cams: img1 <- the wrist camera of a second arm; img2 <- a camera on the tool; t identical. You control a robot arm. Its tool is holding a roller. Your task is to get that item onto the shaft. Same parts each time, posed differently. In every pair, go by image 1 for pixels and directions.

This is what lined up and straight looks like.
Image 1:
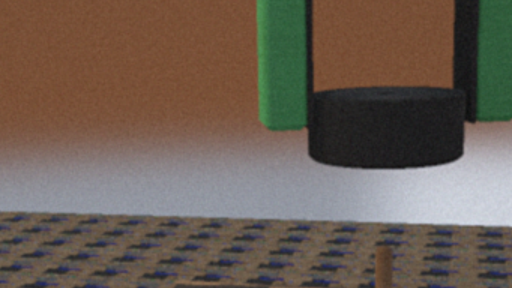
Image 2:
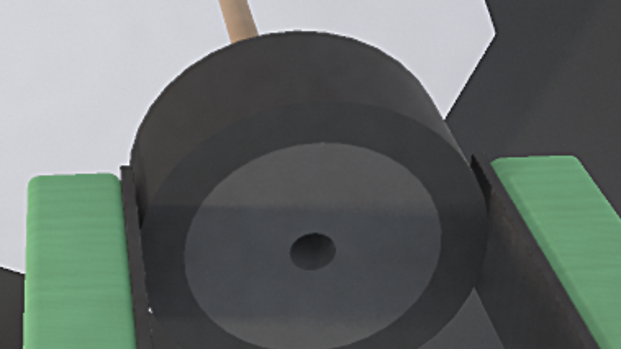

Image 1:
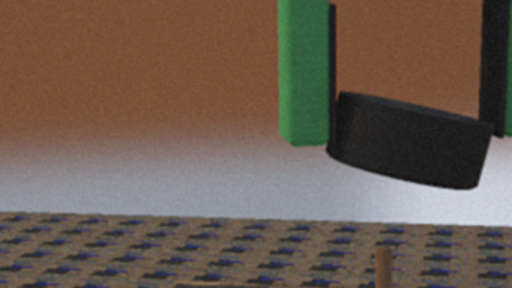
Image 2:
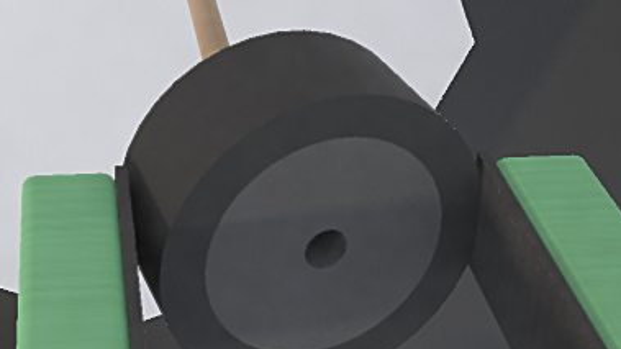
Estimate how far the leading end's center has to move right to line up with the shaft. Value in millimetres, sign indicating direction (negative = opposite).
-3.1

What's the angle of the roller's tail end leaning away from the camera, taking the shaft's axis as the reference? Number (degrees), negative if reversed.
+3

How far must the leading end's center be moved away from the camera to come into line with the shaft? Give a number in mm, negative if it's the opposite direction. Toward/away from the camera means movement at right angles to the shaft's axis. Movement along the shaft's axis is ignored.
+1.9
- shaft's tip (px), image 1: [384, 246]
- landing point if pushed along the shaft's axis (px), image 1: [398, 249]
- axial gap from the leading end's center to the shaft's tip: 17.1 mm

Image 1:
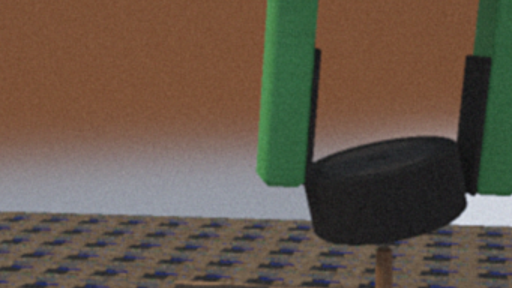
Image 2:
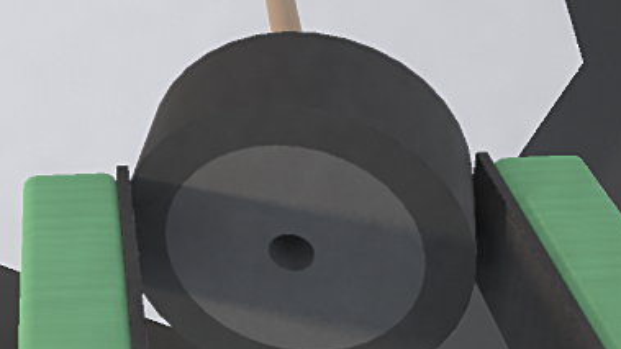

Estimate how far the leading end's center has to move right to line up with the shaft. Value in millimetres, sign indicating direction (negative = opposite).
-1.1

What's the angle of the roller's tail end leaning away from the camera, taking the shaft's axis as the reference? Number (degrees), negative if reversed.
-4

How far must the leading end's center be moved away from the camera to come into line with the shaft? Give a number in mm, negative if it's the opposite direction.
+3.7
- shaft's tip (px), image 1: [384, 246]
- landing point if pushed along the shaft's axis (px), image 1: [389, 251]
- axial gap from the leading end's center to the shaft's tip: 7.0 mm

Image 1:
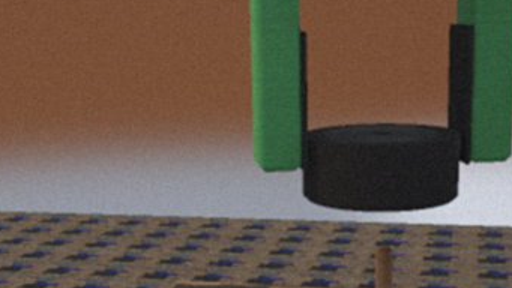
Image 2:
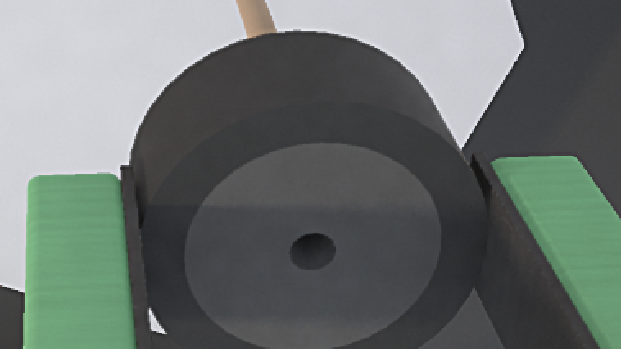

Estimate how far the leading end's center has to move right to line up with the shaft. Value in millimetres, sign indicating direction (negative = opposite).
+1.1

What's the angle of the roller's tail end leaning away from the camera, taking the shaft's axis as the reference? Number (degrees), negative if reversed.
0

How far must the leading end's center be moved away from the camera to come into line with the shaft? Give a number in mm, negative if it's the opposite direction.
+2.5
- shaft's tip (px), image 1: [384, 246]
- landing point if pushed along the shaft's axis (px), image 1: [379, 249]
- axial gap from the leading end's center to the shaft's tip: 11.6 mm

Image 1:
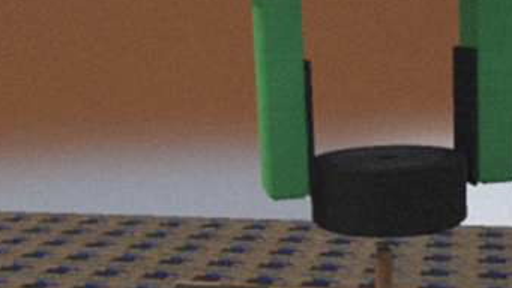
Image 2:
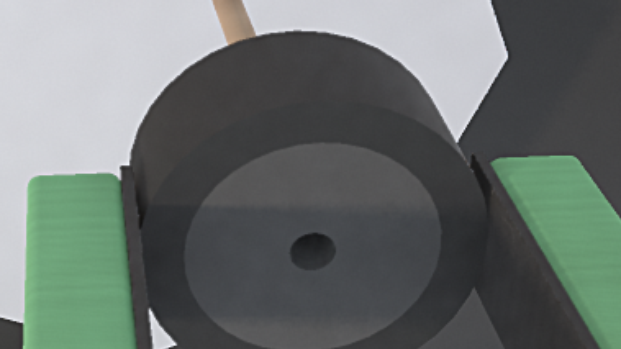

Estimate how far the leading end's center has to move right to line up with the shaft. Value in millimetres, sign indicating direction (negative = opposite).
-0.8

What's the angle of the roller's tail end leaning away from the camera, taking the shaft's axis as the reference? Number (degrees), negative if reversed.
0

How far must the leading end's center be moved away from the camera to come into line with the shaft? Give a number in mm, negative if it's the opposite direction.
+2.2
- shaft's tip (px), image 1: [384, 246]
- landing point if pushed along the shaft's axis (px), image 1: [388, 249]
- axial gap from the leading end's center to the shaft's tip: 6.5 mm
